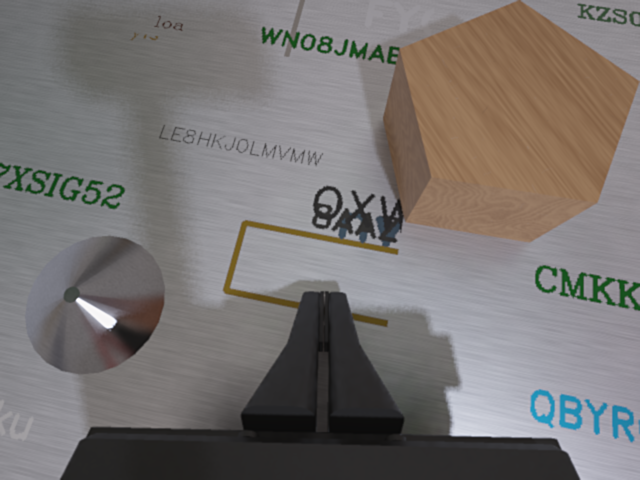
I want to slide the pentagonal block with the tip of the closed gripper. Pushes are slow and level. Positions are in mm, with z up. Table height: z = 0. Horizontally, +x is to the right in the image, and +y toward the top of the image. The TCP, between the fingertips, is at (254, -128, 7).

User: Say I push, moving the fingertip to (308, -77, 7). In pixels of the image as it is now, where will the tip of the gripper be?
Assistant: (453, 173)

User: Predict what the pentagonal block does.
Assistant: It slides along with almost no turn.
